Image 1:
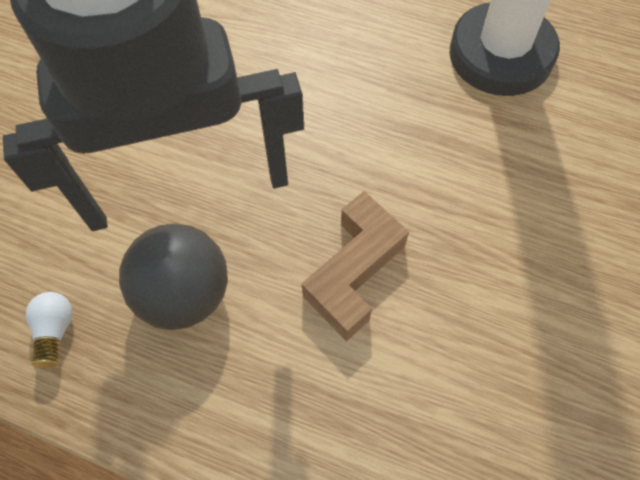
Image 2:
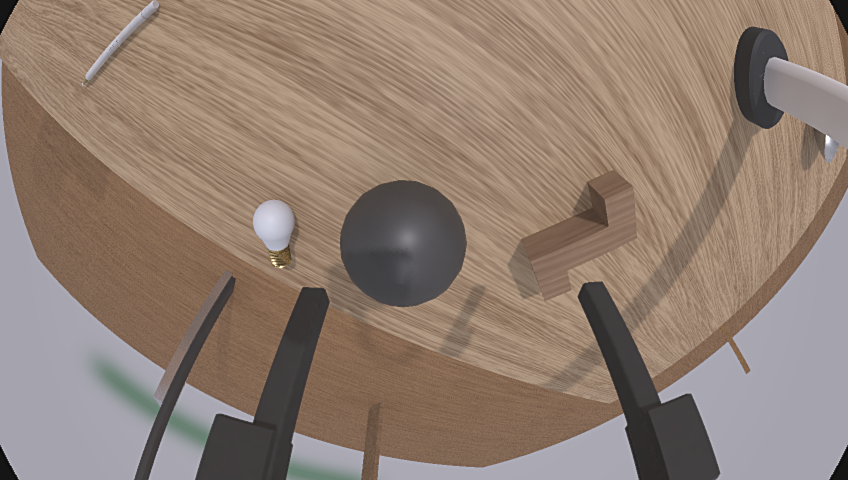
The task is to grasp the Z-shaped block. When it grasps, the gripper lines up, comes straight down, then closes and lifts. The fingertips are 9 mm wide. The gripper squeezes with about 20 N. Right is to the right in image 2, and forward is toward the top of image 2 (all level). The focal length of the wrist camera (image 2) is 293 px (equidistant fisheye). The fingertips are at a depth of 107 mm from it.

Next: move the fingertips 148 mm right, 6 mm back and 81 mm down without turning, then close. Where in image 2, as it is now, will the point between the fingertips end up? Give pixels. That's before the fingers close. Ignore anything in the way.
(642, 212)

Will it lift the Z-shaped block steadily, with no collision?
Yes

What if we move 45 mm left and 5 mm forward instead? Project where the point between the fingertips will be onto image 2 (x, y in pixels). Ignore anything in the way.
(337, 284)

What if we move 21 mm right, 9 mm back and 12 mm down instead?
(502, 290)

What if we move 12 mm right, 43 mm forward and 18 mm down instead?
(497, 168)

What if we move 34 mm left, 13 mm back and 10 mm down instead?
(374, 299)
